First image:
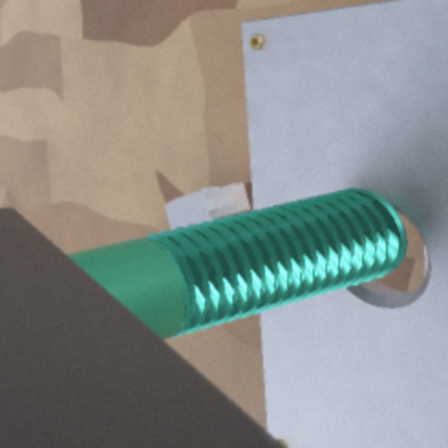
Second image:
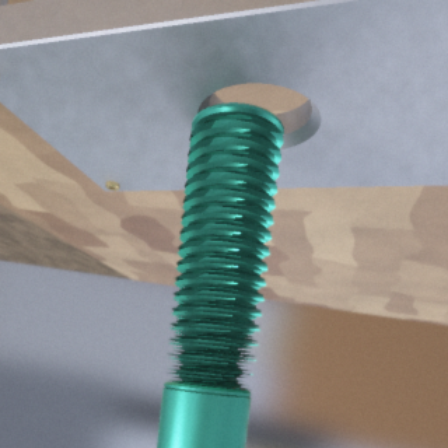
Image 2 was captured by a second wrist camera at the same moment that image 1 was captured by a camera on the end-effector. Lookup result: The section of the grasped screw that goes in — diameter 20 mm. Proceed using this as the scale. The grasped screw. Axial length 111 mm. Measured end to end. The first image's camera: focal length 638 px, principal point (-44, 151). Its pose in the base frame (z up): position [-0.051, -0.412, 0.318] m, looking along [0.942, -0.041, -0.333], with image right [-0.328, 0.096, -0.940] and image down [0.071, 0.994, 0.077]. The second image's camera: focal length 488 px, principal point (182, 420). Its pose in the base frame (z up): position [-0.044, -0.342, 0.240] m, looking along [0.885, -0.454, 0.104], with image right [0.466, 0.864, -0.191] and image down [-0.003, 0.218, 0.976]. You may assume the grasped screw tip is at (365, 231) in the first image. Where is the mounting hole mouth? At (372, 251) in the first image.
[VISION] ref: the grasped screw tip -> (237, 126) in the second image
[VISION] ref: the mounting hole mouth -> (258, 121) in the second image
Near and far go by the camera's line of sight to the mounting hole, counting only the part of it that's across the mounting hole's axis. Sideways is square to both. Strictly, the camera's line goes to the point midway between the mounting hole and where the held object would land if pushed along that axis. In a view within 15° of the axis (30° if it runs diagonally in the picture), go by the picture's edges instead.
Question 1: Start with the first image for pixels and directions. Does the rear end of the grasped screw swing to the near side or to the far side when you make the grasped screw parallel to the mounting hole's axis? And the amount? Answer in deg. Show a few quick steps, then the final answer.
Tip at (365, 231)
50 mm back along its center line: (174, 281)
If it were straight, that would be at (177, 282)
The difference has a component of 2.5 px to the far side
At about 3.04 px/mm, that's 2.5 / 3.04 = 0.8 mm
Its rear end leans asin(0.8 / 50) = 1° that way, so its tip points to the near side
=> Near side, 1°
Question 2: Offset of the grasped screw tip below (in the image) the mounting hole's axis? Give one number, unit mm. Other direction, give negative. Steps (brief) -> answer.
Tip at (365, 231), mounting hole at (372, 251)
Gap along the axis ≈ 0.3 mm
Pushed straight in, it lands at (366, 231)
Its miss has a component of 21.7 px toward the top of the picture
Scale that way ≈ 4.86 px/mm
Offset = 21.7 / 4.86 = 4.5 mm
=> -4.5
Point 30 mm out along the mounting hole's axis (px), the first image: (265, 282)
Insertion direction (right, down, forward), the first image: [0.93, -0.16, 0.32]
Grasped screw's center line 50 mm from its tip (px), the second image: (210, 367)
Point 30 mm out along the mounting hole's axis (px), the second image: (239, 271)
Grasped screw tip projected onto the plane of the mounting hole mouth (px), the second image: (238, 125)
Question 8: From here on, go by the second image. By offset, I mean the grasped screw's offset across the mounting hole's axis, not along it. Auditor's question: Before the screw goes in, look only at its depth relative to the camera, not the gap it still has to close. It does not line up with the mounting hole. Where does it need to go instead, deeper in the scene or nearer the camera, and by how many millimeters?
Nearer the camera, 2.2 mm
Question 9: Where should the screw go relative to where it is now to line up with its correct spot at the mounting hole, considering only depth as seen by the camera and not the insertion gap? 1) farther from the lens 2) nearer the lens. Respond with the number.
2
